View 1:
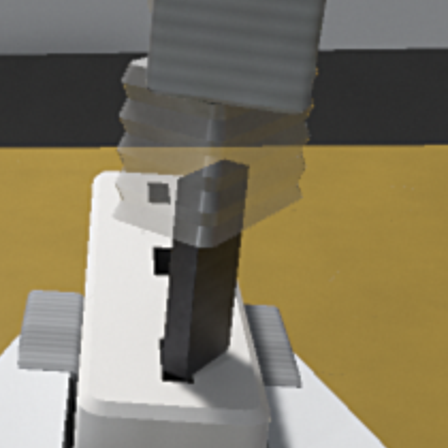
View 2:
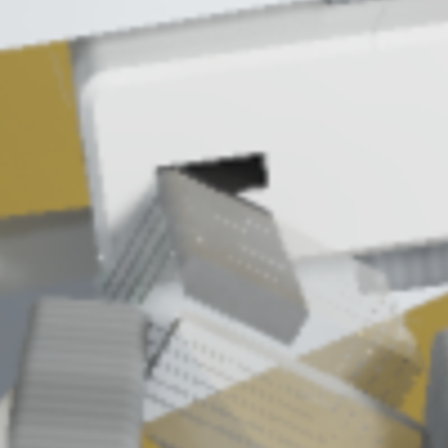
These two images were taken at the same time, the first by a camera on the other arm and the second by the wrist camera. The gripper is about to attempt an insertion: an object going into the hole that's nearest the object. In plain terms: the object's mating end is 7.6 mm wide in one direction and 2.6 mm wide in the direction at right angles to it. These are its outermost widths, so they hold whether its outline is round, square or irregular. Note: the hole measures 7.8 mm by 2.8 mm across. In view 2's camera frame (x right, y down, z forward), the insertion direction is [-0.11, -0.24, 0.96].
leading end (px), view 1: [195, 359]
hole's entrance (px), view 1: [175, 360]
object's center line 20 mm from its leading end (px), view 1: [216, 145]
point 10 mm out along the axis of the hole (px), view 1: [185, 256]
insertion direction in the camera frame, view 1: [-0.06, 0.96, 0.28]
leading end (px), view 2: [215, 202]
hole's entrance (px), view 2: [212, 177]
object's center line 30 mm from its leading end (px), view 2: [275, 393]
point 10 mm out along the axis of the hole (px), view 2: [229, 231]
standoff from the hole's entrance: 0.1 mm
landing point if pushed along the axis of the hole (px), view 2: [215, 201]
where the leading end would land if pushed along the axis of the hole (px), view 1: [195, 361]
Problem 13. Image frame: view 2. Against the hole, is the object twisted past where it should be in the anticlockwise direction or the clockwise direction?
clockwise
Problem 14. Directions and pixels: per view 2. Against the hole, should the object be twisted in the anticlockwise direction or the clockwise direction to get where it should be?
anticlockwise
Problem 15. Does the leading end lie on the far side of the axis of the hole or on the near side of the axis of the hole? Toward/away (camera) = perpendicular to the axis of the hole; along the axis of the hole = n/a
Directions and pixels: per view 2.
far side
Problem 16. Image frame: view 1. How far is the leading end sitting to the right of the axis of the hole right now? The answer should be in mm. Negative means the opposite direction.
+1.8
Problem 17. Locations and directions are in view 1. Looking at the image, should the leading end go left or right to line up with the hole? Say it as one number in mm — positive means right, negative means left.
-1.8
